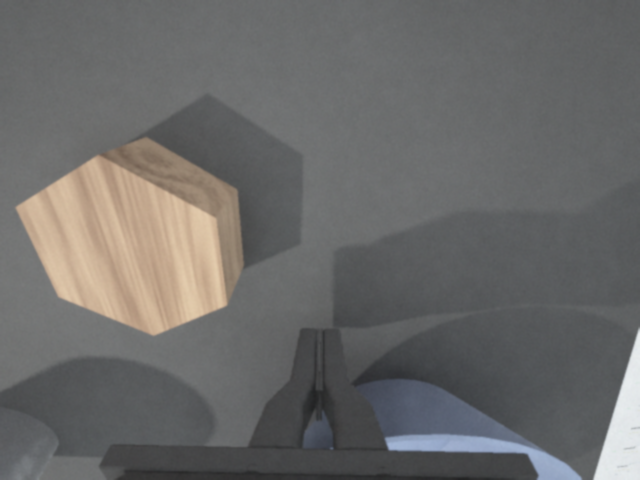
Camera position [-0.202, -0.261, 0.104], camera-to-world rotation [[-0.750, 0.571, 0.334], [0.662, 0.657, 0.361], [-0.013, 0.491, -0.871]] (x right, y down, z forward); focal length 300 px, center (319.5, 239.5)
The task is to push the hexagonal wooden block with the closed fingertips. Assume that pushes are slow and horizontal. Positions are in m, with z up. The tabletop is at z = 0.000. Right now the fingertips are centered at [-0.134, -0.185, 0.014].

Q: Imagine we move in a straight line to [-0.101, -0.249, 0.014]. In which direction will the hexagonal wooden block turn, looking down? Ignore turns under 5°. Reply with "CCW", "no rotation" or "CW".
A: CW

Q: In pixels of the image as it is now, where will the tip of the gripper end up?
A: [146, 294]

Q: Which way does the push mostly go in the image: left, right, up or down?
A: left

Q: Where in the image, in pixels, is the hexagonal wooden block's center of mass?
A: [150, 241]

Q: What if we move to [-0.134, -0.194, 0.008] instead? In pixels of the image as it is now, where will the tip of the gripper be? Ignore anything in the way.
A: [306, 323]

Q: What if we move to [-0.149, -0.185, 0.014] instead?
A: [346, 327]

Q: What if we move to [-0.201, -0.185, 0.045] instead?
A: [510, 321]
